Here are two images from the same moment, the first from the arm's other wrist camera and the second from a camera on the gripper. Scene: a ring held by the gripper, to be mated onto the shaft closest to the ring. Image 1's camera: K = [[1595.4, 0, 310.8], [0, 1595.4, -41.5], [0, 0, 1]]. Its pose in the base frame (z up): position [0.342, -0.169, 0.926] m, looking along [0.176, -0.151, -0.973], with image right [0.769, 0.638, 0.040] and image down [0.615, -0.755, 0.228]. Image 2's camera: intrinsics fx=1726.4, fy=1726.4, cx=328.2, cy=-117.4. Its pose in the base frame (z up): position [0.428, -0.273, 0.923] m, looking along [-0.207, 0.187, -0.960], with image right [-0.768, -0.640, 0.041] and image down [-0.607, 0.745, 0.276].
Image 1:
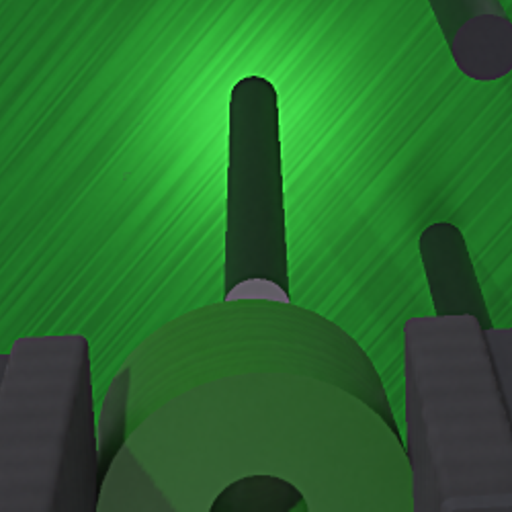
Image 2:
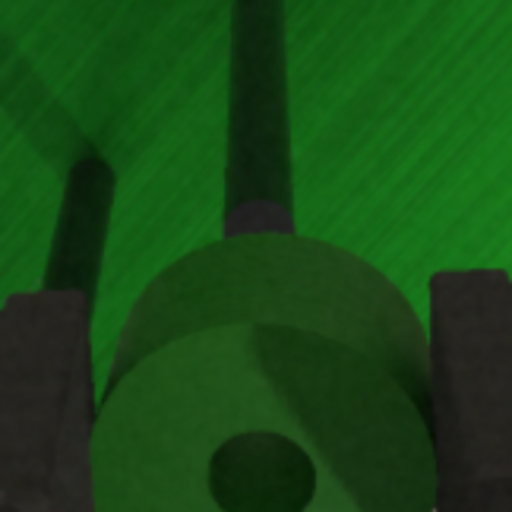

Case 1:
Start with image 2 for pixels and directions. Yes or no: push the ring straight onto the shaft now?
No. Swing the ring's back end 4.6 degrees right, pivoting on its leading end. Move the ring 1 mm left. Then guide it straight on.

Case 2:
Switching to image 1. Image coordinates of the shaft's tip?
x=256, y=309

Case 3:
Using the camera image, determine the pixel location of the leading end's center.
x=244, y=433

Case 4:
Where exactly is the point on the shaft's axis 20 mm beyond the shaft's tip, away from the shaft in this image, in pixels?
x=258, y=420

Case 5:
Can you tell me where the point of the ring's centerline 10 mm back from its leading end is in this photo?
x=255, y=502

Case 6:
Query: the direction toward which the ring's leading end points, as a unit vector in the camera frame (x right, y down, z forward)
[-0.12, -0.22, 0.97]

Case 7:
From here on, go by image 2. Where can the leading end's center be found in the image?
x=274, y=373

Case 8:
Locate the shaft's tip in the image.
x=259, y=232

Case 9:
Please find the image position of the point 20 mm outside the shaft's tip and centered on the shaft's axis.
x=259, y=360

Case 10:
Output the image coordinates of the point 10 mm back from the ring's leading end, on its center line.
x=264, y=456

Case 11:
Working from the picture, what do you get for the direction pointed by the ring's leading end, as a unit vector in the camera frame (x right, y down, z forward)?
[0.04, -0.29, 0.96]

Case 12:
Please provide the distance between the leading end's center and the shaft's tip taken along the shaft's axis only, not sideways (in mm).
22 mm

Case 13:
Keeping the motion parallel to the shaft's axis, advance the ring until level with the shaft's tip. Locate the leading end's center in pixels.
x=271, y=232

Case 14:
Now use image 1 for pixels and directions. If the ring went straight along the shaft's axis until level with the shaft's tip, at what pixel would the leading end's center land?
x=244, y=310
